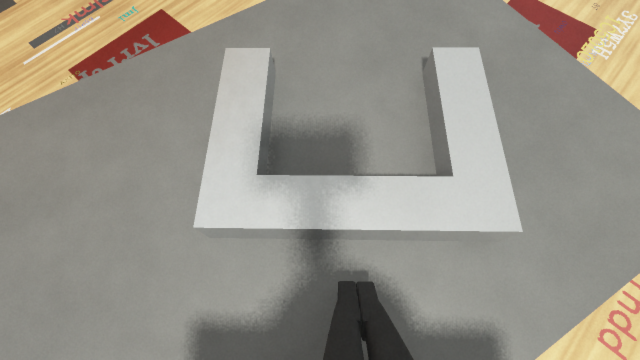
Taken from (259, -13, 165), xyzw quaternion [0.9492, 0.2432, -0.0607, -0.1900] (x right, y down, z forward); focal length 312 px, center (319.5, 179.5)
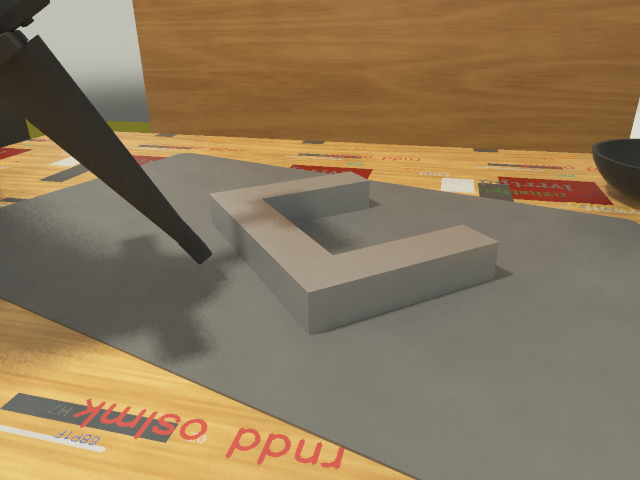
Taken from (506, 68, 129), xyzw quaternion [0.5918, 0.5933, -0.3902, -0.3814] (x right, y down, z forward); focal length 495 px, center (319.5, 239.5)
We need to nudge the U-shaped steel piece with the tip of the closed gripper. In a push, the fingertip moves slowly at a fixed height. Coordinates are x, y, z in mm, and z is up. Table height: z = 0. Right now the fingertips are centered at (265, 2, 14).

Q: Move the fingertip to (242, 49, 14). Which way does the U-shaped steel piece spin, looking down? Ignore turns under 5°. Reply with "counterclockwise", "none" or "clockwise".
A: none

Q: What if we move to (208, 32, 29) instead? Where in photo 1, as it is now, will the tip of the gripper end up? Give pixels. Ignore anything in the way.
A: (279, 168)

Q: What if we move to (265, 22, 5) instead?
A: (371, 253)

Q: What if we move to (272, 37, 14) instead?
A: (400, 229)

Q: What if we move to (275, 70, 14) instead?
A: (430, 178)
